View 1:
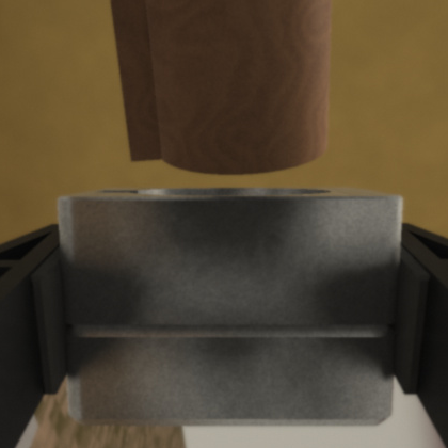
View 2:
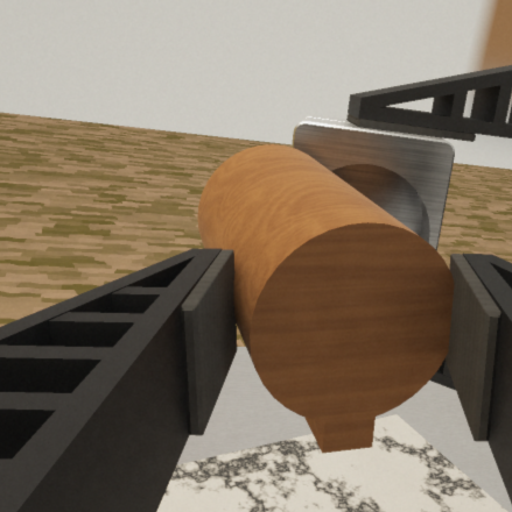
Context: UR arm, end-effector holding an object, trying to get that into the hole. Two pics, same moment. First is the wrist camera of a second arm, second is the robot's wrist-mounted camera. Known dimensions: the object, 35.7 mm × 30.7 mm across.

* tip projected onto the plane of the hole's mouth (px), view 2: [273, 211]
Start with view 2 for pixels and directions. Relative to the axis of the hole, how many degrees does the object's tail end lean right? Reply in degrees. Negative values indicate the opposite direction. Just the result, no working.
+18
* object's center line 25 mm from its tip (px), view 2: [299, 254]
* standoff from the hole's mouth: 7.3 mm
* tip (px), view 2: [270, 217]
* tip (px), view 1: [242, 146]
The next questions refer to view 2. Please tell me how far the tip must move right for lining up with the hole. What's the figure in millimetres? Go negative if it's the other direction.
+19.6
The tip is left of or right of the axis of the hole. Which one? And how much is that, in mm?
19.6 mm left
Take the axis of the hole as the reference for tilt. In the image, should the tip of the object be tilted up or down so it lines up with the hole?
down
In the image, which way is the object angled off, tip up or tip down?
Tip up
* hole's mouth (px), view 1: [229, 191]
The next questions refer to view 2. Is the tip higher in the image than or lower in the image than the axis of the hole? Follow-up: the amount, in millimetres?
5.1 mm higher
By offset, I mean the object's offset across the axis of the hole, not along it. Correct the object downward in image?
Yes
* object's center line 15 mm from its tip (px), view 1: [239, 61]
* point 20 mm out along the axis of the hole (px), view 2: [363, 254]
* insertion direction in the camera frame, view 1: [0.00, 0.98, 0.19]
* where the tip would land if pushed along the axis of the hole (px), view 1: [242, 187]
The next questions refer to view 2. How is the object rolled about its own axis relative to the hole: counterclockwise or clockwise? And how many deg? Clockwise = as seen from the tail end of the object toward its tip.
4° counterclockwise
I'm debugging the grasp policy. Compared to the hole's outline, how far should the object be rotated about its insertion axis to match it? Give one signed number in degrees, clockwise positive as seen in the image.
4°
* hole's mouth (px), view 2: [361, 233]
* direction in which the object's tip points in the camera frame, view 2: [-0.30, -0.39, 0.87]
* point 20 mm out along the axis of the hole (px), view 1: [229, 55]
